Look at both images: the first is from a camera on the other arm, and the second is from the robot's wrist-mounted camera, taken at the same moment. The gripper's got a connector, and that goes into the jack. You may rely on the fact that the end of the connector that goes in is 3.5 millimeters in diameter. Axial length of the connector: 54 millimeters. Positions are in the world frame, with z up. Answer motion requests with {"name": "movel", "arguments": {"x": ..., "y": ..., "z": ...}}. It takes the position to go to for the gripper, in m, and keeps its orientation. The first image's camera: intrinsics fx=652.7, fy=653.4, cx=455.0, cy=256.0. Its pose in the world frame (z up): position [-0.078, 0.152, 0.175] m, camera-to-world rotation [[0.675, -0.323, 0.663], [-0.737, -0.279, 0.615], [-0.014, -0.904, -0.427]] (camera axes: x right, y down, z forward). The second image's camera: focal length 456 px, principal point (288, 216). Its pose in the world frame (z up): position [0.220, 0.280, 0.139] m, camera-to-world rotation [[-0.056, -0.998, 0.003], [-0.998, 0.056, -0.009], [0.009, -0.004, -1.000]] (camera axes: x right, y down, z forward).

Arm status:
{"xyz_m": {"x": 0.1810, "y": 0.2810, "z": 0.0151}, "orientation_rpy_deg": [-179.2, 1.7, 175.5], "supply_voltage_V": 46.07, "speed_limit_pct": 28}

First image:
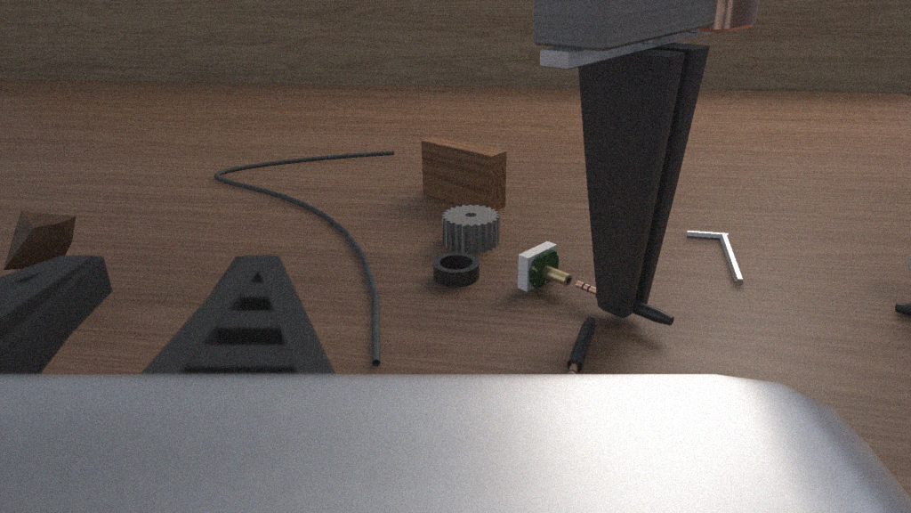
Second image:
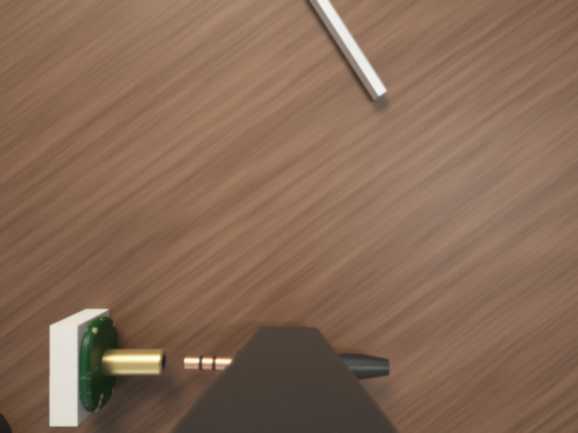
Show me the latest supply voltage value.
46.07 V
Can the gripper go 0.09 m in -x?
{"name": "movel", "arguments": {"x": 0.0910, "y": 0.2810, "z": 0.0151}}
